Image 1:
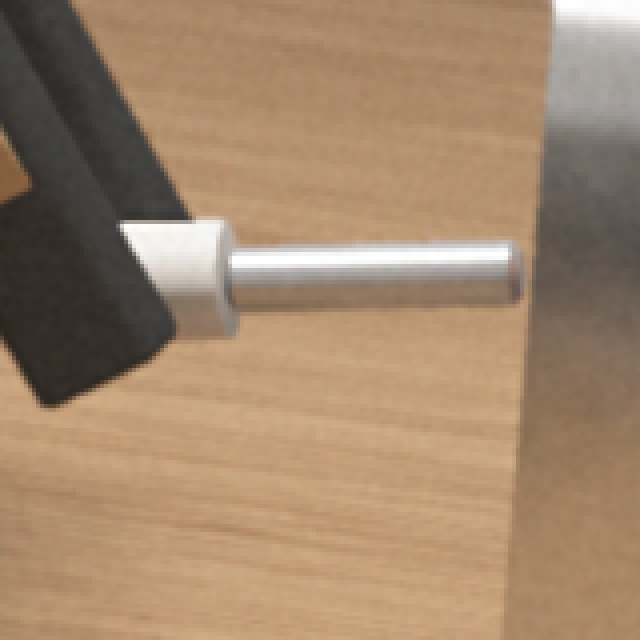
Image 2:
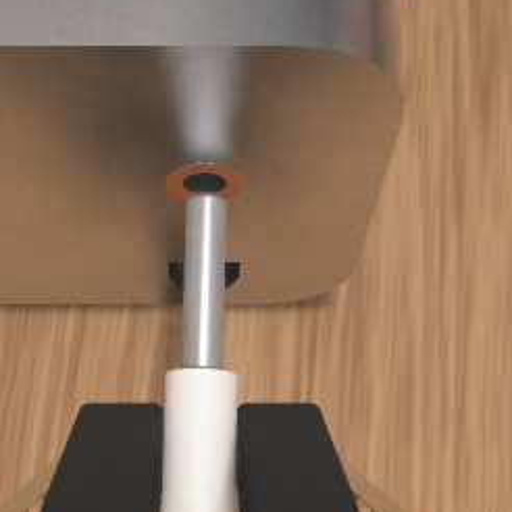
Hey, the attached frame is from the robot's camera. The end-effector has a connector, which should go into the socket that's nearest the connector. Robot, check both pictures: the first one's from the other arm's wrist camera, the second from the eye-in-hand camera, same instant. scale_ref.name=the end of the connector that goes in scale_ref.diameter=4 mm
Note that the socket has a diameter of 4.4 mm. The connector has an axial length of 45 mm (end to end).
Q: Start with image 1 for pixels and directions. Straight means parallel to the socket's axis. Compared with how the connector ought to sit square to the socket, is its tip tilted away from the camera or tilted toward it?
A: Toward it
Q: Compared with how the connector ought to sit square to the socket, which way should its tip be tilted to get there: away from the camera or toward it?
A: Away from the camera
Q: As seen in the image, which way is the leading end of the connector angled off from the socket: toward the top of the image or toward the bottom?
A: top
